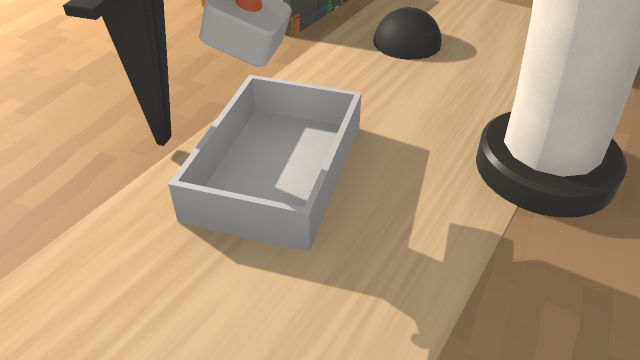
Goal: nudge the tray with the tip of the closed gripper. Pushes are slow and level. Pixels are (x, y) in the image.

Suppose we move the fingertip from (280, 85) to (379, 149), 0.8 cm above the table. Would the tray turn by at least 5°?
Yes.
